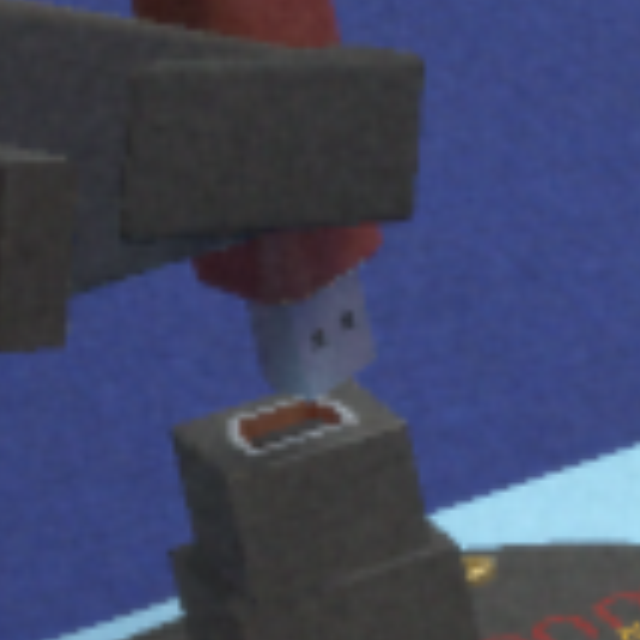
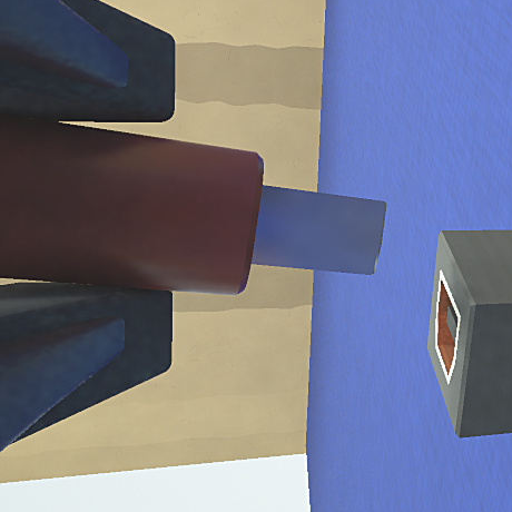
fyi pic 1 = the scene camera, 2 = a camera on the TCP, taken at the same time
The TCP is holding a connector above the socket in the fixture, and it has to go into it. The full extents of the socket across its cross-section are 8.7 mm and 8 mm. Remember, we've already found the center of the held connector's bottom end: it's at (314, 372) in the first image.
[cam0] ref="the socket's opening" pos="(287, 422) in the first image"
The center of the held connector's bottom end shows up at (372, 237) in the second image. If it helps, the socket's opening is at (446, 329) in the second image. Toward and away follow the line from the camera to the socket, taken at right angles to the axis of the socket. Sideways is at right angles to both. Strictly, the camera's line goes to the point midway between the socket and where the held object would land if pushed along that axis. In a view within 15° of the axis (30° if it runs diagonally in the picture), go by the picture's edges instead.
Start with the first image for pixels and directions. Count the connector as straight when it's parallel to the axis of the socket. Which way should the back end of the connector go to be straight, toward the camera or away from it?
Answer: Away from the camera, by 10°.

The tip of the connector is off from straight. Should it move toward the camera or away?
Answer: toward

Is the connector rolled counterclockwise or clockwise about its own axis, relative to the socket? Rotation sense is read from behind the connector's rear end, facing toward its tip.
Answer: Counterclockwise

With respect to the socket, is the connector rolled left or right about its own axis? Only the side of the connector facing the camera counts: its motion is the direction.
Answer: Right

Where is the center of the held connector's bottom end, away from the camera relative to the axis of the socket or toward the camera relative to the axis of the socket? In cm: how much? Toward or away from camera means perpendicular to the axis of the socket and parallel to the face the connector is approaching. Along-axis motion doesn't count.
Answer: 1.08 cm toward
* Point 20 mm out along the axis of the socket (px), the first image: (246, 225)
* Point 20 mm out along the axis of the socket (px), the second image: (253, 338)
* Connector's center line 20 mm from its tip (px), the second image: (156, 212)
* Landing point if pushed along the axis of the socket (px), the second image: (456, 236)
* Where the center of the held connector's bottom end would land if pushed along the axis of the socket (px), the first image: (332, 458)

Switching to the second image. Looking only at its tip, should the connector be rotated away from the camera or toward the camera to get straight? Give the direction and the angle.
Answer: Toward the camera, 7°

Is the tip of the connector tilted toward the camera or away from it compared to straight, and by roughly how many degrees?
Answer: Away from the camera, 7°
